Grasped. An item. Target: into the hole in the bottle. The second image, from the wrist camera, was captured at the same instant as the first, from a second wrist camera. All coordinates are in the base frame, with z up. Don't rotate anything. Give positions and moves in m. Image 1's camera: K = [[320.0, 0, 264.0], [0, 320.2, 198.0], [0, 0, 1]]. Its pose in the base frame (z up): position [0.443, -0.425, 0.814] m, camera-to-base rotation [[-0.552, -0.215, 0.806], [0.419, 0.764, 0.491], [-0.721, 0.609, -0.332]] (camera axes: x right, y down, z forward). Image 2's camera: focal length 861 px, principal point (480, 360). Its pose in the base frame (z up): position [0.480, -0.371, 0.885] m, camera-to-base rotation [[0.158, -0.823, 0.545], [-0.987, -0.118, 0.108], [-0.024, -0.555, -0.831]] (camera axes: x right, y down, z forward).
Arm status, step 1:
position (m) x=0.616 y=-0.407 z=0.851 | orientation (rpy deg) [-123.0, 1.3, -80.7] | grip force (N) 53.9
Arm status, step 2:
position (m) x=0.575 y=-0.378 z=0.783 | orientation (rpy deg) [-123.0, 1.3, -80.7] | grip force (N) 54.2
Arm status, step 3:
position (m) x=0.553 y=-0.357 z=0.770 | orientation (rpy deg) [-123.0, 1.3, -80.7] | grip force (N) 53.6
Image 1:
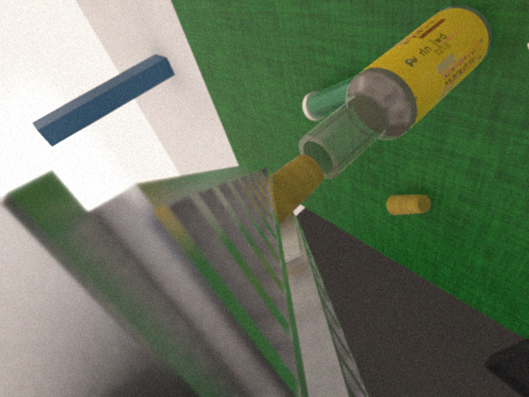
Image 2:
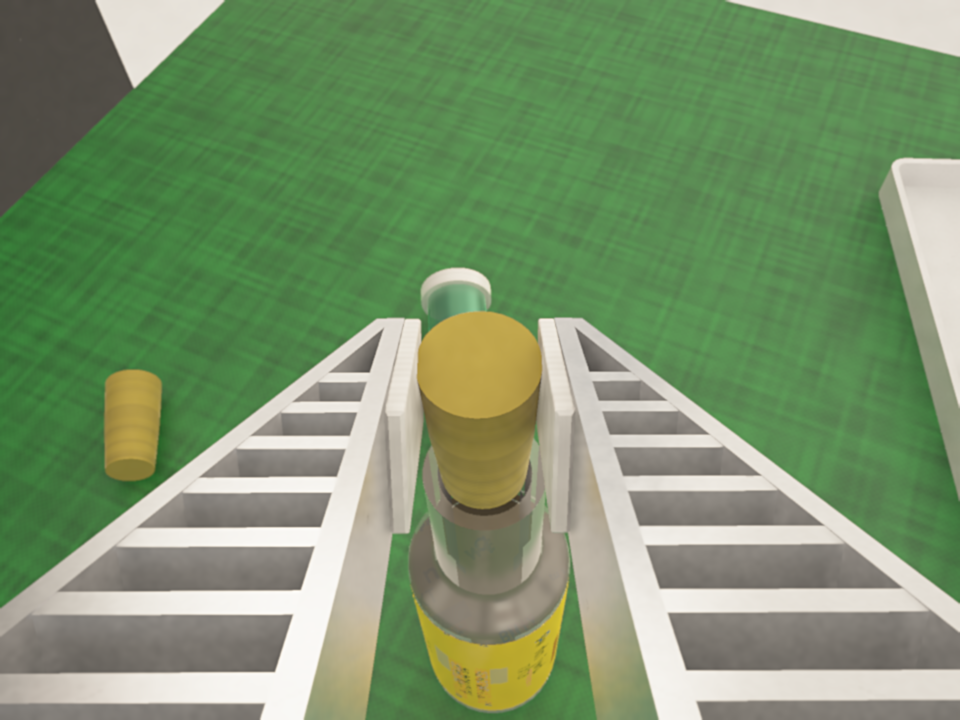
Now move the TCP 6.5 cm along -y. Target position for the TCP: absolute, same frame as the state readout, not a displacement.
x=0.553 y=-0.422 z=0.770
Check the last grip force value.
53.6 N
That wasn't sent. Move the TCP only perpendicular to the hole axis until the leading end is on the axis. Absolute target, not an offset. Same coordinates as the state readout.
x=0.557 y=-0.356 z=0.770
